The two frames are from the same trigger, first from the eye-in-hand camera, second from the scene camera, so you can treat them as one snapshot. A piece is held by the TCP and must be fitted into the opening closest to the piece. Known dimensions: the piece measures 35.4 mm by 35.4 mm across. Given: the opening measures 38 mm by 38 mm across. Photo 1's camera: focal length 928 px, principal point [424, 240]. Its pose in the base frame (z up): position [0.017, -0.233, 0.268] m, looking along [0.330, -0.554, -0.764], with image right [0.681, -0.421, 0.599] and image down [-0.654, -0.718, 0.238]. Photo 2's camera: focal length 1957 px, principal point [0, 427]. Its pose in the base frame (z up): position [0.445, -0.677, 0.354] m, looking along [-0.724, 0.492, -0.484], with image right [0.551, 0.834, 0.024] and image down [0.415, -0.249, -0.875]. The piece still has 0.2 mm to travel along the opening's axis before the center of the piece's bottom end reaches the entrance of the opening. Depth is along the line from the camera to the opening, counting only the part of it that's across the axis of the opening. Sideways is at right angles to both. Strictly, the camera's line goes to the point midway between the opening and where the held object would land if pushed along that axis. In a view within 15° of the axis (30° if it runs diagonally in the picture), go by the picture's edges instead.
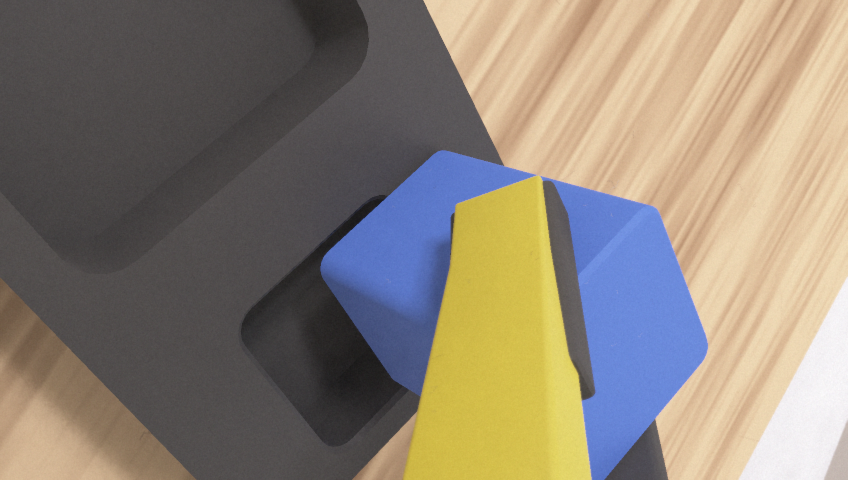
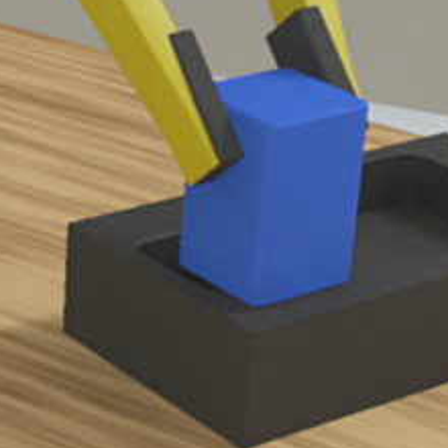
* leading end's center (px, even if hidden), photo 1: [419, 267]
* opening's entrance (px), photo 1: [360, 327]
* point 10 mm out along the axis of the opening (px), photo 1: [390, 344]
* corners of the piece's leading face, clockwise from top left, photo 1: [317, 263], [442, 148], [506, 270], [397, 381]
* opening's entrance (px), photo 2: [223, 253]
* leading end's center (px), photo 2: [262, 273]
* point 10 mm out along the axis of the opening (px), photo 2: [225, 220]
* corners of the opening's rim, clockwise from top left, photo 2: [129, 243], [232, 217], [318, 263], [213, 292]
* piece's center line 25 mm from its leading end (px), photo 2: [270, 189]
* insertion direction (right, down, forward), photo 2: [-0.02, 0.87, 0.48]
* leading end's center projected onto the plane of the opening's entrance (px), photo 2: [262, 273]
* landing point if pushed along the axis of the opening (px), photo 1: [419, 267]

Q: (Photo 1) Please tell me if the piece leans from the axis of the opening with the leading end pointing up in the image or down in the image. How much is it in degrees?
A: 0°

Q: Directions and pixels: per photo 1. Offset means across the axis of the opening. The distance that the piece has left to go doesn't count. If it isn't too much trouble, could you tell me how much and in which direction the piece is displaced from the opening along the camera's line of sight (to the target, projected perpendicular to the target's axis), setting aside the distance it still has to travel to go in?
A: 6 mm away from the camera

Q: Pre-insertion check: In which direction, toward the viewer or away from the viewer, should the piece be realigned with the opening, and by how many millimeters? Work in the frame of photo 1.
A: Toward the viewer, 6 mm

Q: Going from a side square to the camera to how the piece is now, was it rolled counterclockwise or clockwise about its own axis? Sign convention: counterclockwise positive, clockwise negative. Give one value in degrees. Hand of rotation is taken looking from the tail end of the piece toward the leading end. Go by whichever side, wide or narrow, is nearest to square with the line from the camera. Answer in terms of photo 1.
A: -28

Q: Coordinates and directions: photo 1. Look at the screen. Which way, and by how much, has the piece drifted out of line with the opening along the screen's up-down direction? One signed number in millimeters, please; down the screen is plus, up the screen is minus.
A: -15 mm

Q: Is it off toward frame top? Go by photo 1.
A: Yes
